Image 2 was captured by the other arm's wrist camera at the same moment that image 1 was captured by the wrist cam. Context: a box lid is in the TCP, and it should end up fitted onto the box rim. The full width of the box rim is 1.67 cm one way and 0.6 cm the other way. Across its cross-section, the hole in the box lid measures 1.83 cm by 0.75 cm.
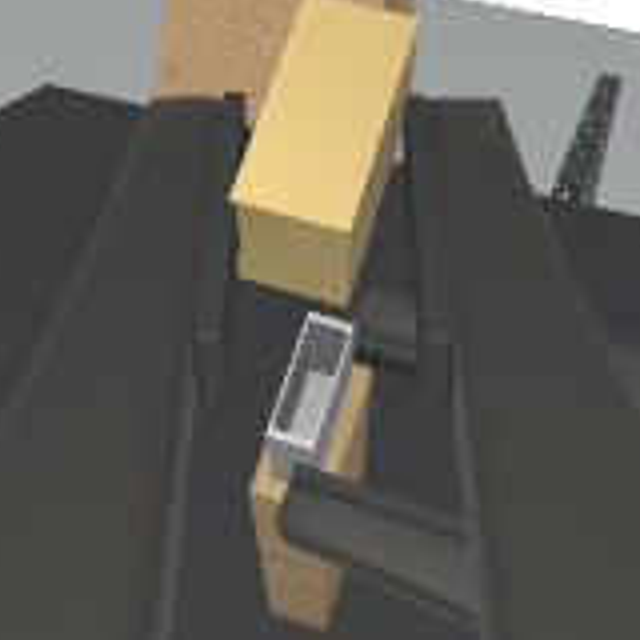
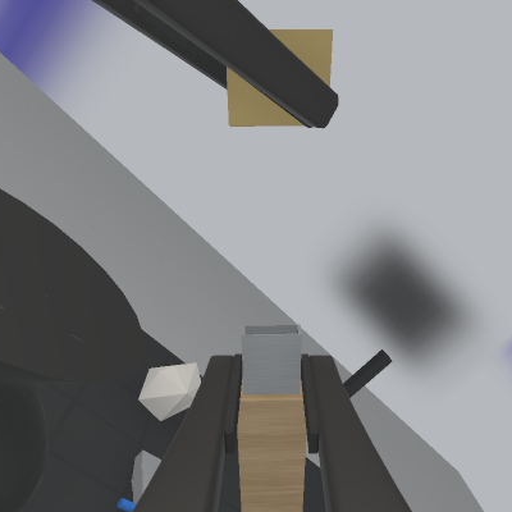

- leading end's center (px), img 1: (326, 193)
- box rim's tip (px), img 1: (311, 379)
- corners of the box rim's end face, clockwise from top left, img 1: (308, 311), (354, 325), (313, 449), (265, 435)
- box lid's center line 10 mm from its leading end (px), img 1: (326, 142)
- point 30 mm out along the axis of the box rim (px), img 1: (308, 285)
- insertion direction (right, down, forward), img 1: [0.00, 0.43, 0.90]
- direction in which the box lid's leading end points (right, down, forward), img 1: [0.00, 0.43, 0.90]
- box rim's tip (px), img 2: (271, 329)
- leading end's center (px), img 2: (276, 124)
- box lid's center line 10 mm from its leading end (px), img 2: (277, 69)
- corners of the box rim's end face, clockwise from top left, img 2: (241, 325), (300, 324), (302, 334), (241, 335)
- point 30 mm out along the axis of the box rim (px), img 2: (271, 219)
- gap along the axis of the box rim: 50.6 mm
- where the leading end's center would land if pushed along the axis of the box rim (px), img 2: (275, 332)
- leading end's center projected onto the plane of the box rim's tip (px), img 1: (325, 374)

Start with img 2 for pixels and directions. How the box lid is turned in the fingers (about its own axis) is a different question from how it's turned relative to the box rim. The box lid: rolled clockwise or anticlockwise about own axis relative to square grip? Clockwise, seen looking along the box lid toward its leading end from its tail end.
clockwise

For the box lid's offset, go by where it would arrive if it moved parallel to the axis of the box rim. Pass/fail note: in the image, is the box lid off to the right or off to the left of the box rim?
Off to the right

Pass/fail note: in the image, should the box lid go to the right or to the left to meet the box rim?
To the left

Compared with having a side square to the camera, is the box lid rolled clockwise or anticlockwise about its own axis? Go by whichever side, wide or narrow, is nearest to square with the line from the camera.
anticlockwise

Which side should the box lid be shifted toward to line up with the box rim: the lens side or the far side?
the far side

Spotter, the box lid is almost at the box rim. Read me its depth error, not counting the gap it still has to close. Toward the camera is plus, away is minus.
+1.5 mm
